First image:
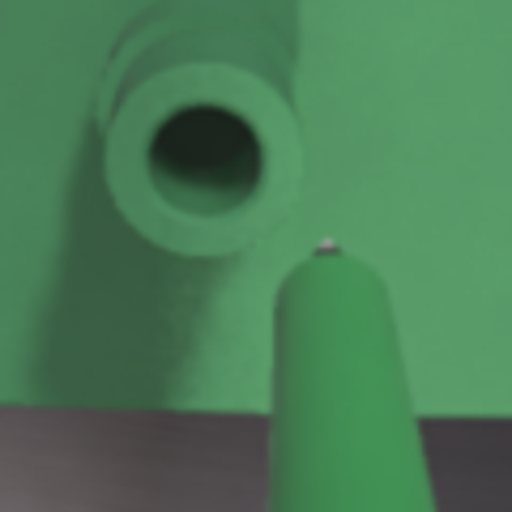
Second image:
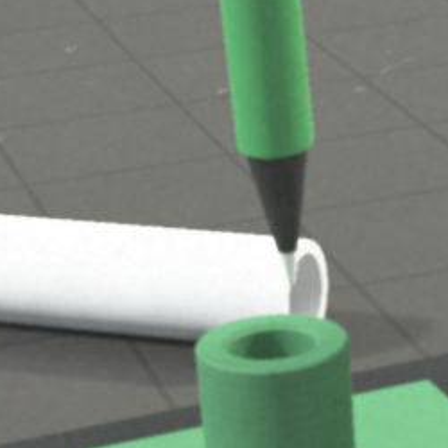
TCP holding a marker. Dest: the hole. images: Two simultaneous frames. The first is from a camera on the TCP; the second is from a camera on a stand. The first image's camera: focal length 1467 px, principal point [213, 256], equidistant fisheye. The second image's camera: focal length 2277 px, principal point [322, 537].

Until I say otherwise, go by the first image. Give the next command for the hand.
Tilt the marker's tail end 3° right and 4° to the far side, pivoting on its leading end. Move the marker 11.8 mm left and 11.0 mm to the near side. Then guide it straight in.

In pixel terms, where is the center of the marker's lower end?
[326, 245]

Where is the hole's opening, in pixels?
[205, 163]

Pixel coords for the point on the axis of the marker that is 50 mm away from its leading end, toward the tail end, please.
[342, 415]

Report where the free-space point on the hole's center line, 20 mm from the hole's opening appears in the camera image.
[208, 219]

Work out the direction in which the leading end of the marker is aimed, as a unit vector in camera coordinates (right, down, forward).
[0.05, -0.28, 0.96]

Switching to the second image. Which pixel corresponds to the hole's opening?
[271, 341]

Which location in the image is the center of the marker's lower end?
[291, 283]

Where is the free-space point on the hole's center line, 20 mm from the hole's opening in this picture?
[261, 211]

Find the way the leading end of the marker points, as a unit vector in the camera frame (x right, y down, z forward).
[0.09, 0.85, 0.52]

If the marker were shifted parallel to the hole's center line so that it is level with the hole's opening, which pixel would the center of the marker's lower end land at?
[292, 301]

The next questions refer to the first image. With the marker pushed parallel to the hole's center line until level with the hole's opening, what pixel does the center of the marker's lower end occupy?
[324, 237]
